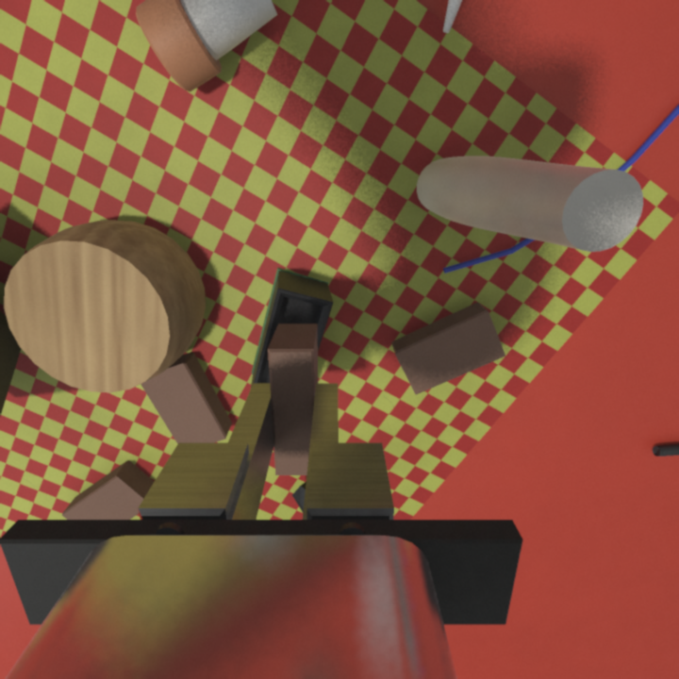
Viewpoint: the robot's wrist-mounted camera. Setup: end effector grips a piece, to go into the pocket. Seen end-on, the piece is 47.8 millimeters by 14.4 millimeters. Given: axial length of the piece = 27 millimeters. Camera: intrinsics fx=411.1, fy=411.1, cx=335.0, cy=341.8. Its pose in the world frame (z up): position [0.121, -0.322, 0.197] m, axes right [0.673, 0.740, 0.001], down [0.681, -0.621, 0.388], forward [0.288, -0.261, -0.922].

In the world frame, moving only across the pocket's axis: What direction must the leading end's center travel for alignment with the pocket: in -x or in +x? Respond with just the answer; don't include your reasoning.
-x

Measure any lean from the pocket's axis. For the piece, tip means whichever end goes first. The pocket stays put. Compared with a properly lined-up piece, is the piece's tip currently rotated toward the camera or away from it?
The tip is rotated 4° away from the camera.

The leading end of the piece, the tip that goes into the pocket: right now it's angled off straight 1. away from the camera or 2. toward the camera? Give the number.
1

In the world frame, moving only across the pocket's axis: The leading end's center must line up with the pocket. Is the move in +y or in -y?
-y

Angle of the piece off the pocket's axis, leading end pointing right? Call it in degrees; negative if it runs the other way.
6

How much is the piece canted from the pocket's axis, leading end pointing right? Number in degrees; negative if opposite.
6

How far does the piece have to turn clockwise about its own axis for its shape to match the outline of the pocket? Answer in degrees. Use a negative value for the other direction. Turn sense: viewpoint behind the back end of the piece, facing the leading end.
17

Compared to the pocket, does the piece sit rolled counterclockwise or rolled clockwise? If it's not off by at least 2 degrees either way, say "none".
counterclockwise

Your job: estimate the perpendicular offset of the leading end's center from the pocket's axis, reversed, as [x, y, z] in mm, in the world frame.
[-2.2, -3.5, 0.4]

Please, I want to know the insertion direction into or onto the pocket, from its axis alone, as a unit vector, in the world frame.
[-0.10, -0.06, -0.99]

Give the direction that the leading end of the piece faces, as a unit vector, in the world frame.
[0.03, -0.03, -1.00]
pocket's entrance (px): (289, 355)
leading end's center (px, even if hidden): (299, 381)
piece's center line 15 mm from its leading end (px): (296, 399)
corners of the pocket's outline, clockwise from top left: (283, 298), (323, 307), (293, 405), (257, 398)
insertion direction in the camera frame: [-0.11, -0.42, 0.90]
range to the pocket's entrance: 18.5 cm
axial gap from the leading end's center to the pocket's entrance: 2.50 cm
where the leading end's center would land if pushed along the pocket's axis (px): (298, 353)
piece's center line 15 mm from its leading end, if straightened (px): (301, 402)
